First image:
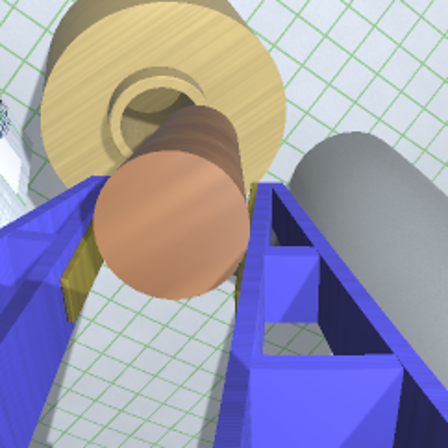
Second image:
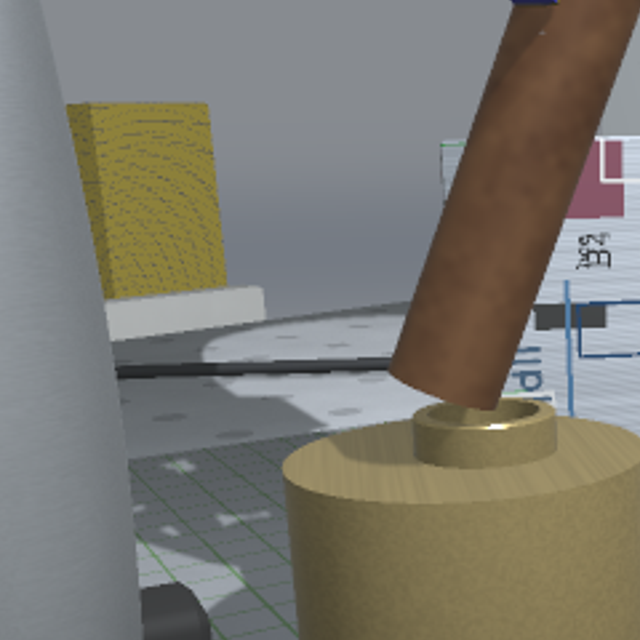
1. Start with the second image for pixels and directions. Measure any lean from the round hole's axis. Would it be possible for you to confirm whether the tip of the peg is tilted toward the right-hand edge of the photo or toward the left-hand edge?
It is tilted toward the left-hand edge.
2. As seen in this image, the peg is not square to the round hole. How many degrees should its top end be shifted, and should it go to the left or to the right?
22 degrees, to the left
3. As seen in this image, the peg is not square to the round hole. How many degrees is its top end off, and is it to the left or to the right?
22 degrees, to the right
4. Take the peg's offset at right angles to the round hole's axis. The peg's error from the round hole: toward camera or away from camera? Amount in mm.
Toward camera, 5 mm.
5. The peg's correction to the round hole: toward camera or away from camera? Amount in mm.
Away from camera, 5 mm.
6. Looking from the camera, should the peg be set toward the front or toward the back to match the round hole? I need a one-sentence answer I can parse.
It should be set toward the back.
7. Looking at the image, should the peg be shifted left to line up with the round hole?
No
